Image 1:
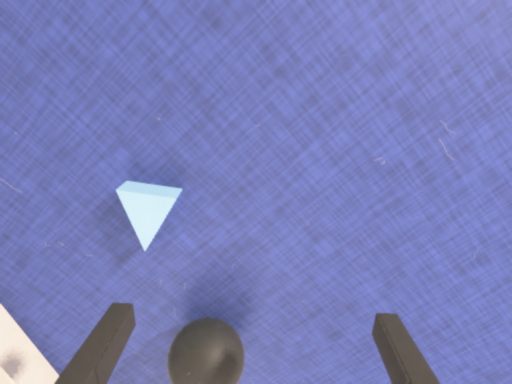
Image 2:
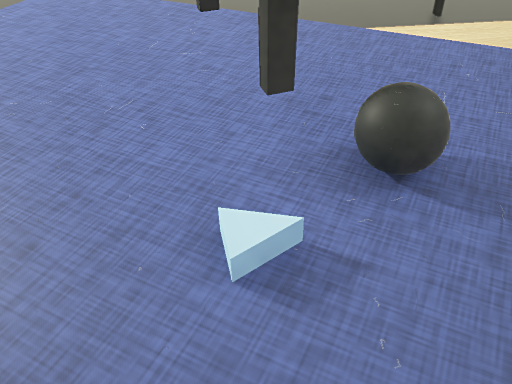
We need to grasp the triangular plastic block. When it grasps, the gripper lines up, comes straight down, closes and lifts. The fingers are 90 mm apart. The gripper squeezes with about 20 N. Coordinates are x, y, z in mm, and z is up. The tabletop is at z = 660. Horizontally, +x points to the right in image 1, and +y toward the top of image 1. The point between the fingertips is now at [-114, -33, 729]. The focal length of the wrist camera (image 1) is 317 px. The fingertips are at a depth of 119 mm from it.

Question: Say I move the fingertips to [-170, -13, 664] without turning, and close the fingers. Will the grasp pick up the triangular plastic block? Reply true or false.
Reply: true

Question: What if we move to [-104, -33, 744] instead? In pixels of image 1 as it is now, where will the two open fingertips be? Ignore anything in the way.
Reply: [147, 346] and [418, 357]

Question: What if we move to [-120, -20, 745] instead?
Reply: [92, 318] and [379, 329]
